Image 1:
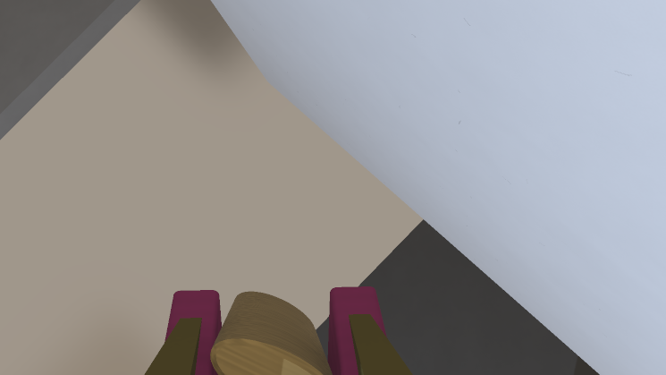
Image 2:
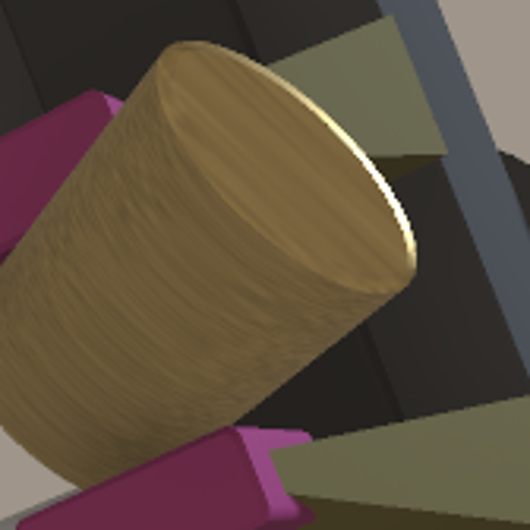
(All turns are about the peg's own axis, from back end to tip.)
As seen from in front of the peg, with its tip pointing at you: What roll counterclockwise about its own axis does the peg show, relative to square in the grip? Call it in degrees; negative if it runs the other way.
+26
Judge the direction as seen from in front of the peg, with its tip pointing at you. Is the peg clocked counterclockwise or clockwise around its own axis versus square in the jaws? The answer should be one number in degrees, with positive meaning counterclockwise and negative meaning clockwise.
+26
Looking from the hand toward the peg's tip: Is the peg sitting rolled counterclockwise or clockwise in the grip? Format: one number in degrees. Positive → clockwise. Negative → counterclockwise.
+26
